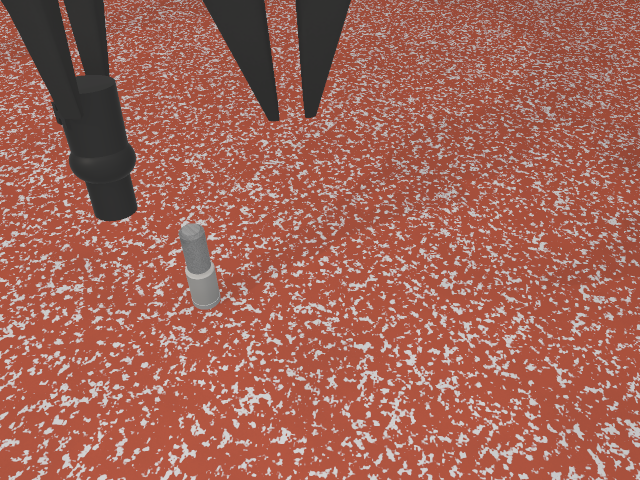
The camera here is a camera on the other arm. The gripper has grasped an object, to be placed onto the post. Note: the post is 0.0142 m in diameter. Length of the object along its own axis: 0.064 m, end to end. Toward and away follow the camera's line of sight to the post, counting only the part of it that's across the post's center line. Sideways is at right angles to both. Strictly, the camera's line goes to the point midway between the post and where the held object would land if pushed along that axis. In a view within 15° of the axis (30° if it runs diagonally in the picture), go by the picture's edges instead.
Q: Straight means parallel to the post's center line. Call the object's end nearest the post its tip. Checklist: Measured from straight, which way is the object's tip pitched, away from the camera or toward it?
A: The tip is pitched 8.1° toward the camera.
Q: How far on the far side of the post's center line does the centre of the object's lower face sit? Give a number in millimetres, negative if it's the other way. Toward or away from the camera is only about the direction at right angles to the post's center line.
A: -2.7
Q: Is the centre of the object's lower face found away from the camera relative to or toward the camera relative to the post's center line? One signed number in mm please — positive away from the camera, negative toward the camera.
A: -2.7
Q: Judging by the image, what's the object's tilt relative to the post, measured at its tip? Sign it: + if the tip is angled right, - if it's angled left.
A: -3.3°
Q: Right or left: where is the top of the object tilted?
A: right
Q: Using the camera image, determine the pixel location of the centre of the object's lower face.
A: (116, 210)
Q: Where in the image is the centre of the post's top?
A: (190, 229)
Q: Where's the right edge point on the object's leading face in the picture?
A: (137, 206)
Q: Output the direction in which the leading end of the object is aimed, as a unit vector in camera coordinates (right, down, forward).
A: [-0.01, 0.82, 0.57]
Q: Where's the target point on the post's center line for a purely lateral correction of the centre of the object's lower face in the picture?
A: (182, 191)
